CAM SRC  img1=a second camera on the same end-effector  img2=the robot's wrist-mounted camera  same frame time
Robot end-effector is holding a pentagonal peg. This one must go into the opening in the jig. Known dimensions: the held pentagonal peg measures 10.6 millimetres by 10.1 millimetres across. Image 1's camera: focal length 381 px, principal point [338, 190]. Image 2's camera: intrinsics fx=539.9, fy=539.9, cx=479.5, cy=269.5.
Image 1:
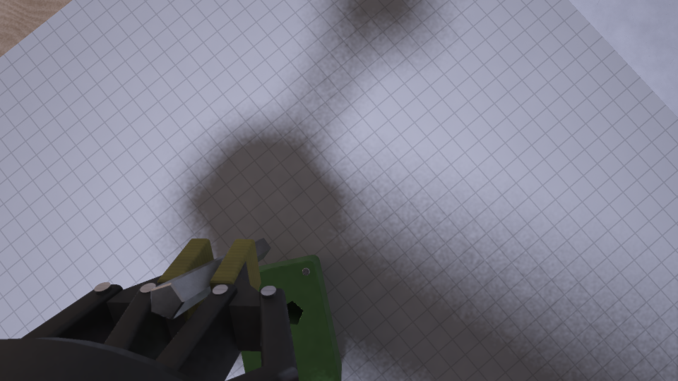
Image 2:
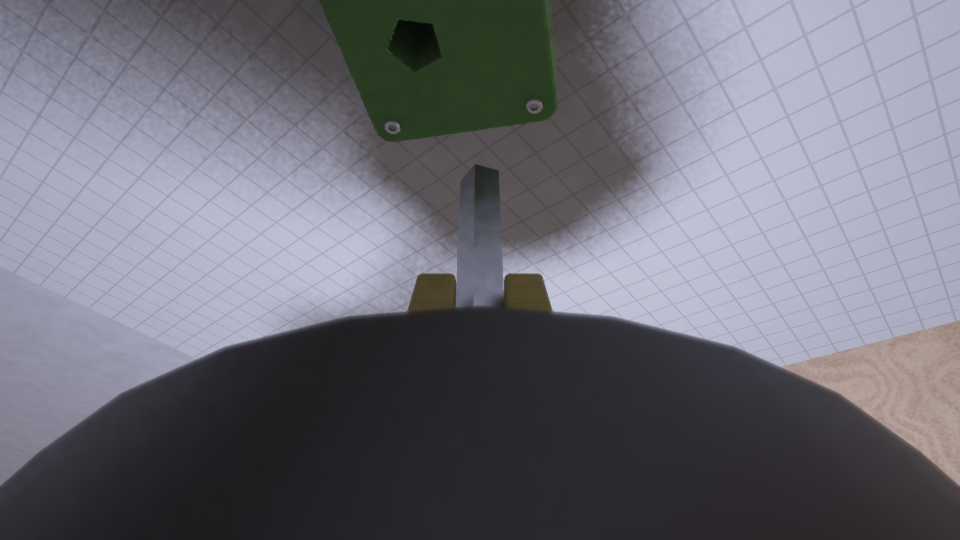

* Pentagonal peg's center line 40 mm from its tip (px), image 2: [481, 289]
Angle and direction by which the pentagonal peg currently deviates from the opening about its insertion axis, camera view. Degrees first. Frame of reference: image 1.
12° clockwise
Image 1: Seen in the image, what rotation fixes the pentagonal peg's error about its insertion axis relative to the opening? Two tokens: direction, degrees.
anticlockwise 12
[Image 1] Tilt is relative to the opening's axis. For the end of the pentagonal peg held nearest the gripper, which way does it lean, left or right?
left
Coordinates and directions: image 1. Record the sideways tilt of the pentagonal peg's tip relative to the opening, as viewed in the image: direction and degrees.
Right, 4°
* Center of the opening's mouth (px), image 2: [414, 45]
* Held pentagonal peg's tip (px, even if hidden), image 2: [481, 179]
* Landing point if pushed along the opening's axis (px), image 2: [482, 168]
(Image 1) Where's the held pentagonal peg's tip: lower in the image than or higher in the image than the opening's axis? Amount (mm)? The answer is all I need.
Higher, 34.5 mm
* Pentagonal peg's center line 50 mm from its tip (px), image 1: [222, 269]
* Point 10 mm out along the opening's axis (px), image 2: [407, 68]
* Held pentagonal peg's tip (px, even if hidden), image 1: [260, 247]
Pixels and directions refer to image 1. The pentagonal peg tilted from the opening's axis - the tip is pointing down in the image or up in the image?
Up
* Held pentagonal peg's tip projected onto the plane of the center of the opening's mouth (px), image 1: [262, 247]
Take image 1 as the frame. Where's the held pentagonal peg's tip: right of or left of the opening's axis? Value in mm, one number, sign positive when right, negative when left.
-15.4
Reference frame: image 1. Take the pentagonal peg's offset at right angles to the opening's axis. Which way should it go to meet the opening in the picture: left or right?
Right
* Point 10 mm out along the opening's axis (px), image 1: [288, 318]
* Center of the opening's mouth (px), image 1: [291, 313]
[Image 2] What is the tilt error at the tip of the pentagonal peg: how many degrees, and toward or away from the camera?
6° away from the camera
